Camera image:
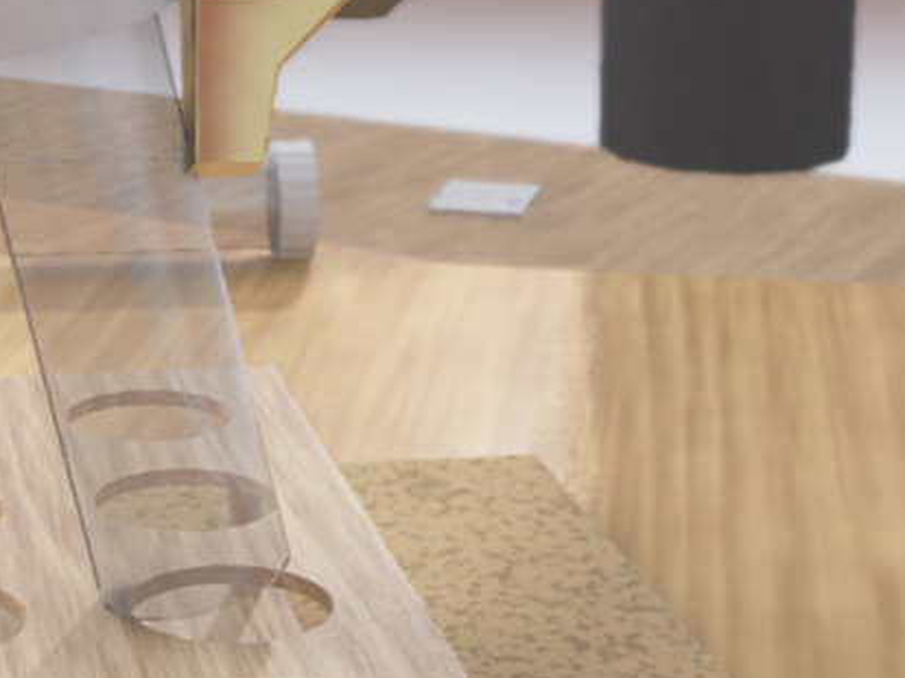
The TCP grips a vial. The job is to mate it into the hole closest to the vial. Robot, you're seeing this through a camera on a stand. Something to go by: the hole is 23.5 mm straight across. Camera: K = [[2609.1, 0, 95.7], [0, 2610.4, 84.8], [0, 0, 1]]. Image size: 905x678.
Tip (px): (196,581)
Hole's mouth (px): (230,602)
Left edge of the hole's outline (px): (128,601)
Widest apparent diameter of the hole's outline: 206 px
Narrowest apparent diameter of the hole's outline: 78 px
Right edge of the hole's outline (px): (333,603)
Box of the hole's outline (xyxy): [128, 565, 333, 643]
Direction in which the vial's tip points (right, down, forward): [0.24, 0.95, 0.18]
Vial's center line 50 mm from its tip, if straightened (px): (195,152)

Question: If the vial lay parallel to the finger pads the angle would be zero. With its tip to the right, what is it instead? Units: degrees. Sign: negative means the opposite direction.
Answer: 13

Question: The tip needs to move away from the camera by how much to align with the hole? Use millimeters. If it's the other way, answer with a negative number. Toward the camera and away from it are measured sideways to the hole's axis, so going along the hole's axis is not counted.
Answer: 0

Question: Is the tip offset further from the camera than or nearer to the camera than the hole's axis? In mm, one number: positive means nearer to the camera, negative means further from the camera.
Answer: 0

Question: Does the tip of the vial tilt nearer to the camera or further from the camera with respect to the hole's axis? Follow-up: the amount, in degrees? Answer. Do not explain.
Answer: Further, 1°
